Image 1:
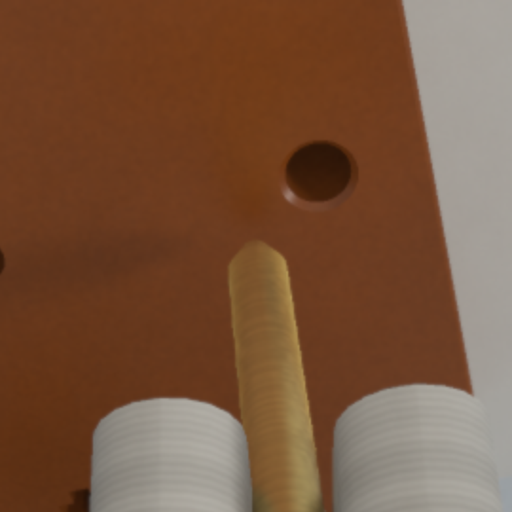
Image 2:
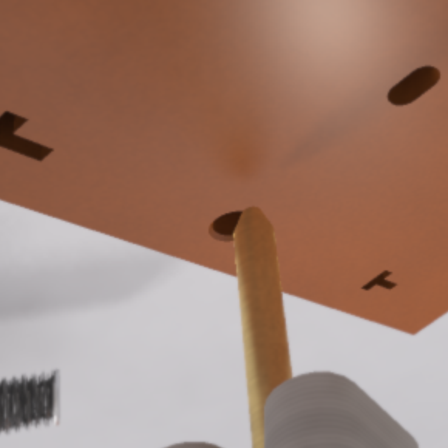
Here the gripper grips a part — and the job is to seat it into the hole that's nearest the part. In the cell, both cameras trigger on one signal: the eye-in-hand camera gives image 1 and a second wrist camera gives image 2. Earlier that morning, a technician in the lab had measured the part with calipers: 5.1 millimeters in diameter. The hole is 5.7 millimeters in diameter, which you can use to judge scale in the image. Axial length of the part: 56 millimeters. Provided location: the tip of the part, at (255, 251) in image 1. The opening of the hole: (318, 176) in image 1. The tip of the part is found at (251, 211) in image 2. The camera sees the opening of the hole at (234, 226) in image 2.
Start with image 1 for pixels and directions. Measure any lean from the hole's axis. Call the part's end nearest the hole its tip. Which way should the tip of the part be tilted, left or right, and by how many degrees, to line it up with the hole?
Right, 3 degrees

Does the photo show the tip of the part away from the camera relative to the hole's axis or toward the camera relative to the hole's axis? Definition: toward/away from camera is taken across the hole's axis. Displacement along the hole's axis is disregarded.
away

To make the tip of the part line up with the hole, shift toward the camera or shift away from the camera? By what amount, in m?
toward, 0.0049 m

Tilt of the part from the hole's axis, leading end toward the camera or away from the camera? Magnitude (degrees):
toward, 1 degree

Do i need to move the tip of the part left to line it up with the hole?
no
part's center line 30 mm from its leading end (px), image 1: (285, 493)
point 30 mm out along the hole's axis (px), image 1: (340, 402)
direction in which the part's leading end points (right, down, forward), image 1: [-0.05, -0.70, 0.71]
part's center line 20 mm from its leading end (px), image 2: (267, 360)
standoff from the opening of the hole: 0.0033 m
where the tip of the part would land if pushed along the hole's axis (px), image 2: (248, 191)
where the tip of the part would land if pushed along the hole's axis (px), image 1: (254, 230)
